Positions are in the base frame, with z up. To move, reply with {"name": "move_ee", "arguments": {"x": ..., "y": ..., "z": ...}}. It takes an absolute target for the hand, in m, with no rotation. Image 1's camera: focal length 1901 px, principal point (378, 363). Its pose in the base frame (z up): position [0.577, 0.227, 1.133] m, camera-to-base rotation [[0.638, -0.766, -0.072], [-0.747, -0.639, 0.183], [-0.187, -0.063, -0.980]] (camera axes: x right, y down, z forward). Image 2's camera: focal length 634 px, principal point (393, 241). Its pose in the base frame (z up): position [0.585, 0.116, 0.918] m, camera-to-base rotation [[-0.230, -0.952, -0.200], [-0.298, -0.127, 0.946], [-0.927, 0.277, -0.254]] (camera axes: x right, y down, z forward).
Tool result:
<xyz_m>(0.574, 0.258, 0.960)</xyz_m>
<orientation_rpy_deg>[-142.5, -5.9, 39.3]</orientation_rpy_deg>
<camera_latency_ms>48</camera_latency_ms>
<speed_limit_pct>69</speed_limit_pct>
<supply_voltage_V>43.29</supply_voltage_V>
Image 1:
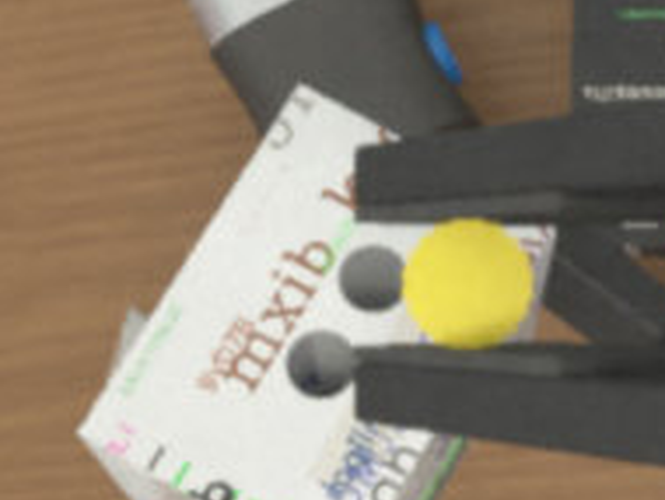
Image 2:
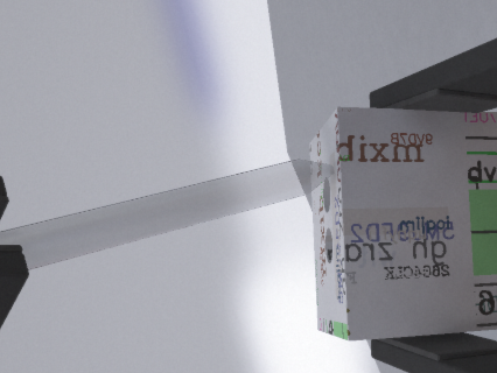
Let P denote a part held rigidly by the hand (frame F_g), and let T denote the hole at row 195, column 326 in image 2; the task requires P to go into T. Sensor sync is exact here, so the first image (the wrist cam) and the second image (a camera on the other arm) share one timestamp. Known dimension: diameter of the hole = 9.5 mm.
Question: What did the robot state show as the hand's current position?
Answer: (0.574, 0.258, 0.960)
